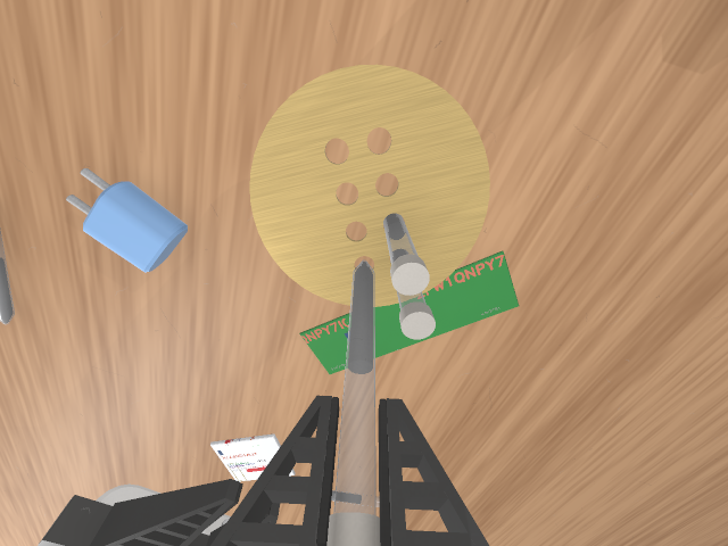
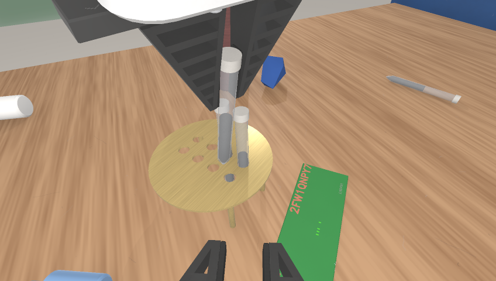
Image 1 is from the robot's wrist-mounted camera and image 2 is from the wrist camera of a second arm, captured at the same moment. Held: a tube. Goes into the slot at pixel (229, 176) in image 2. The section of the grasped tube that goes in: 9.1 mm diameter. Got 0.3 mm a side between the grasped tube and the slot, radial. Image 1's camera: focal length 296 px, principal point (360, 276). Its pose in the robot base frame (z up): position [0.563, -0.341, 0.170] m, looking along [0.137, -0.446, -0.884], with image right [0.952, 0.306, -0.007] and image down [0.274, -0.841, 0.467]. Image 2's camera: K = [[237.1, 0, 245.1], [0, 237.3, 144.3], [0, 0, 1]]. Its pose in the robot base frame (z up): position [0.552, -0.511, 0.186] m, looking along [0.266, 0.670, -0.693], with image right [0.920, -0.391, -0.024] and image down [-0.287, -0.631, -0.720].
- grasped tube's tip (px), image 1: (364, 262)
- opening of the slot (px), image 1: (364, 265)
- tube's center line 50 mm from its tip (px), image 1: (360, 362)
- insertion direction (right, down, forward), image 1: [0.01, -0.47, 0.88]
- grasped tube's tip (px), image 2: (223, 163)
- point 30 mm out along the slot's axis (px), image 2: (226, 149)
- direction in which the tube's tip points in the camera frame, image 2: [-0.11, 0.57, 0.81]
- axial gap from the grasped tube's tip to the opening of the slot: 10.5 mm
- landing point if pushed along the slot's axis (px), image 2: (224, 172)
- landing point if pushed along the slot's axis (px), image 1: (364, 252)
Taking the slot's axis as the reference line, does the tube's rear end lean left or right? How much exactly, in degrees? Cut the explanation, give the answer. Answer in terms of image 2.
right, 5.7 degrees
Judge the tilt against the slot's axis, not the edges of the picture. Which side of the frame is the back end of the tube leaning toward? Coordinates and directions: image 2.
Right
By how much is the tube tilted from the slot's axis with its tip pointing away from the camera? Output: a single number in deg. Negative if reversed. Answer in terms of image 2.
12.1
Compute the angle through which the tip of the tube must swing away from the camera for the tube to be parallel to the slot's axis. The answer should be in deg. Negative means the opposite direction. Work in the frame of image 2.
-12.1
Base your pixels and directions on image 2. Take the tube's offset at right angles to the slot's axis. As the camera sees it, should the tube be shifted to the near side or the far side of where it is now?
the near side
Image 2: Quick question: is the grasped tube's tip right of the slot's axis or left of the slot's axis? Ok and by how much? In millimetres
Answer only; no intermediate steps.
left, 3.6 mm
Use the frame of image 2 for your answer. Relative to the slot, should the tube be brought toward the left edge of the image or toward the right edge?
It should be brought toward the right edge.
